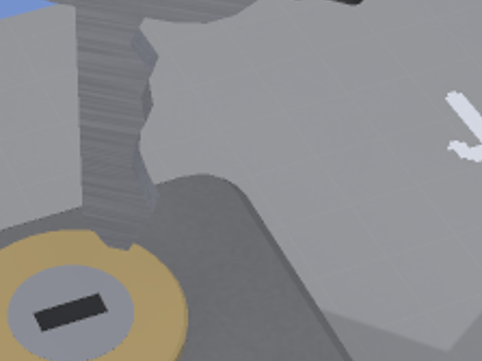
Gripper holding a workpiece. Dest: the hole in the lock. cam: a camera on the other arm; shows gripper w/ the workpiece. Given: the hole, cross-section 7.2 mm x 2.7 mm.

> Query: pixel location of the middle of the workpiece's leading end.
[121, 240]
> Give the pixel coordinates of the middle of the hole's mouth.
[70, 312]
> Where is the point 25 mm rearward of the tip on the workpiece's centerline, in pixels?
[121, 14]
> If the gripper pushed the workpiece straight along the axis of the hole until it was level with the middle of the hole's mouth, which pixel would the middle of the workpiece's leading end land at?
[120, 293]
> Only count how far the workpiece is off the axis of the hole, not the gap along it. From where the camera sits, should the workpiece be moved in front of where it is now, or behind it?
in front
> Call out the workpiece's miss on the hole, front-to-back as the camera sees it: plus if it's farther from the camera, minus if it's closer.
+2.4 mm
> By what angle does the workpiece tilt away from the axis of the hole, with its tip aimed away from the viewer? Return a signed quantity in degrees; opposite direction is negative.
-1
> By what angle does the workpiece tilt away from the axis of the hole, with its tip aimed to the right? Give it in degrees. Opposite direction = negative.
1
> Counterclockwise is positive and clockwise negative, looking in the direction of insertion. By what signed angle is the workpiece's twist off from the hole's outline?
-39°
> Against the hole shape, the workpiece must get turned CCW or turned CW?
CCW
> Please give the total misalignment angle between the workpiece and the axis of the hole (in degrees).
2 degrees
